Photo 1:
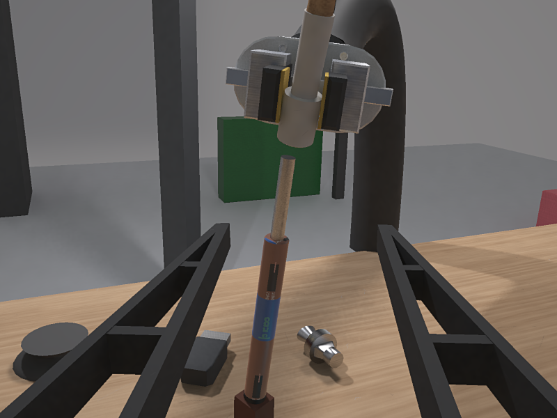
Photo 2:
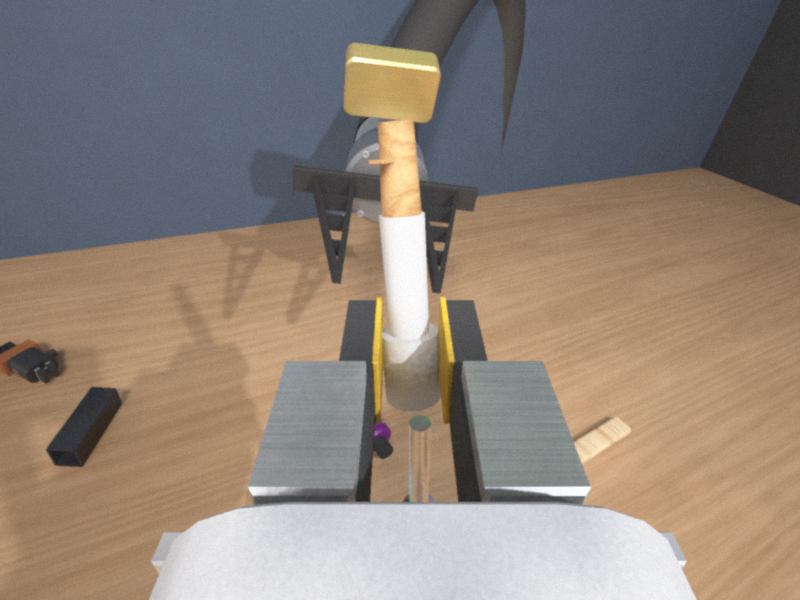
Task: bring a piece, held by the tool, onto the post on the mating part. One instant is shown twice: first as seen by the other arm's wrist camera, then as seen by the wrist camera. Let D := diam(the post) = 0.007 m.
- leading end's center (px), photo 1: (295, 138)
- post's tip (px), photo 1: (288, 157)
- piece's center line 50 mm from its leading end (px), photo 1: (316, 29)
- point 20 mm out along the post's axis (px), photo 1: (294, 115)
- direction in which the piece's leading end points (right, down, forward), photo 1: [-0.16, 0.81, 0.57]
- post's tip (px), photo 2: (420, 423)
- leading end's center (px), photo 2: (413, 396)
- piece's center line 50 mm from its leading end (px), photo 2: (403, 238)
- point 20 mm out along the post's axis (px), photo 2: (420, 375)
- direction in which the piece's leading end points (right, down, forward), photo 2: [0.07, 0.94, 0.33]
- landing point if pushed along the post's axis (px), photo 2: (413, 419)
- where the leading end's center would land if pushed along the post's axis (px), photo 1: (292, 159)

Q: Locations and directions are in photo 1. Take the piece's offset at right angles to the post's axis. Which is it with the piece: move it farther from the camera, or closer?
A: Move it farther from the camera, 1.9 mm.

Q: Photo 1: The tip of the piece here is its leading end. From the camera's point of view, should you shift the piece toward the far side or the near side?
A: The far side

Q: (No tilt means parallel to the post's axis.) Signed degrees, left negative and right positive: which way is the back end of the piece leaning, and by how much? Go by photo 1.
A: +2.5°

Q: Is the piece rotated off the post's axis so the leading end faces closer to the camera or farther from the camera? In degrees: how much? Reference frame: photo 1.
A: farther, 12.4°

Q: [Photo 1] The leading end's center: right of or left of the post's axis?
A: right
